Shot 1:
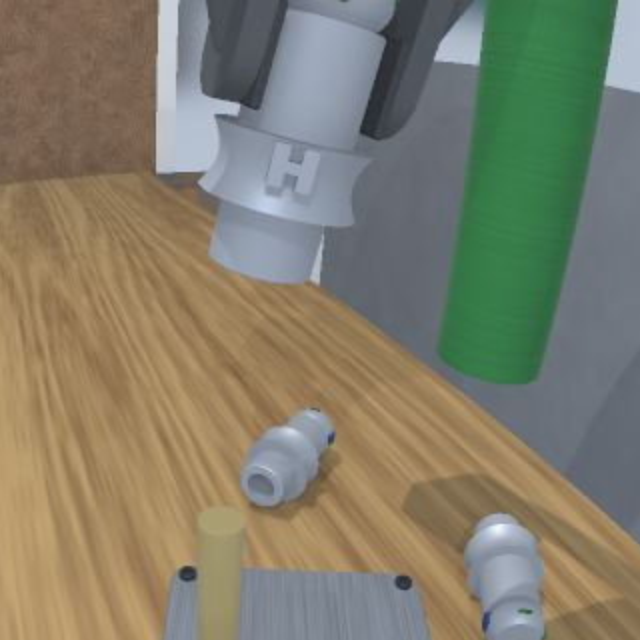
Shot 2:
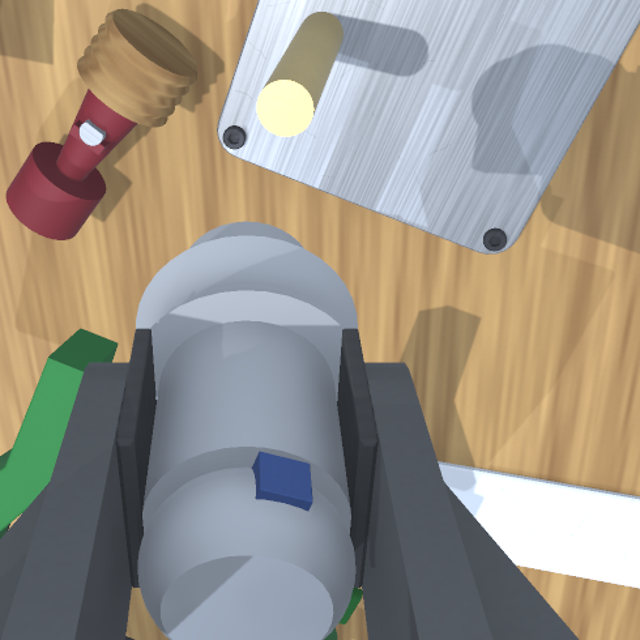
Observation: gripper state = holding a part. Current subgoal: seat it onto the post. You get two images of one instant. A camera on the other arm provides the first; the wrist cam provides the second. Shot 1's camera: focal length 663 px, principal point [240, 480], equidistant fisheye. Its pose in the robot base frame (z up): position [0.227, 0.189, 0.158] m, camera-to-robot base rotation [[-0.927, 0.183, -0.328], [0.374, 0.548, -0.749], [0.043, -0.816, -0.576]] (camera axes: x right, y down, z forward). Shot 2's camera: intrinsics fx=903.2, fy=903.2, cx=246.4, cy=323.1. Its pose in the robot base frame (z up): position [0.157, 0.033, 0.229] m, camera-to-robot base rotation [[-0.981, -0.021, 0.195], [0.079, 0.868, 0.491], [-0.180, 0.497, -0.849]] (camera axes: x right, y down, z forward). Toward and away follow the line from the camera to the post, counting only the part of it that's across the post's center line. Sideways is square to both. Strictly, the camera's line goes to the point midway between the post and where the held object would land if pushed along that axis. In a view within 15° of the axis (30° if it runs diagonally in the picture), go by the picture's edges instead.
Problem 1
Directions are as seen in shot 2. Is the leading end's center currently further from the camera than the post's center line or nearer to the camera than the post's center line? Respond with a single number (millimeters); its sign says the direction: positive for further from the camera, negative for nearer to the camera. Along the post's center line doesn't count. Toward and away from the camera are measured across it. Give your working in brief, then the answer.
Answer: Shot 2: leading end at [246, 281], post at [285, 108]
Shot 1: leading end at [259, 264], post at [221, 520]
Let g be the gap along the axis, d the offset away from shot 2's camera, and s the offset to the right in shot 2
s ≈ 5.3 mm
In shot 2 it looks 22.1 mm out along the axis: 0.32 g + 0.95 d - 0.05 s = 22.1
In shot 1 it looks 44.0 mm out along the axis: 0.78 g - 0.62 d - 0.05 s = 44.0
Solving: g = 59.5 mm, d = 3.5 mm
=> +3.5

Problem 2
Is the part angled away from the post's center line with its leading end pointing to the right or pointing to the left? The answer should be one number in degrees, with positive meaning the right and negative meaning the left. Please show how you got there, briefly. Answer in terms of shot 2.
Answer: Leading end at [246, 281]
50 mm back along its center line: [246, 583]
If it were straight, that would be at [141, 548]
The difference has a component of 111.4 px to the right
At about 11.6 px/mm, that's 111.4 / 11.6 = 9.6 mm
Its rear end leans asin(9.6 / 50) = 11° that way, so its leading end points to the left
=> -11

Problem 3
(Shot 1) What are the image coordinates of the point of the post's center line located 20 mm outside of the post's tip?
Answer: [223, 444]

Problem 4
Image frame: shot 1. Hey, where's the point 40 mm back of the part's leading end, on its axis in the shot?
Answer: [321, 41]

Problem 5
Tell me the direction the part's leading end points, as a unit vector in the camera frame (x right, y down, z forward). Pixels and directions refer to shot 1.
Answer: [-0.23, 0.79, 0.57]

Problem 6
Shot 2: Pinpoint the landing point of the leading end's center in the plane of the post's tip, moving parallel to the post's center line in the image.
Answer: [303, 136]

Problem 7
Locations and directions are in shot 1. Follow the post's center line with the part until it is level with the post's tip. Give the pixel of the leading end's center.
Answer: [243, 532]

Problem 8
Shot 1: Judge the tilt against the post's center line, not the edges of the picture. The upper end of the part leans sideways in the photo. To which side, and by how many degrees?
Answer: Right, 11°

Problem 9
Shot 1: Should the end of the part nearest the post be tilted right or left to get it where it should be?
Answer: right

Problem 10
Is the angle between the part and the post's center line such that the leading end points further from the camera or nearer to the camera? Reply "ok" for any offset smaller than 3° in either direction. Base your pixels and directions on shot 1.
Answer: ok

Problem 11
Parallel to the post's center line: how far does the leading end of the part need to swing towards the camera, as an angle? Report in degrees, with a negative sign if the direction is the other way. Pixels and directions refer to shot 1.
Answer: 0
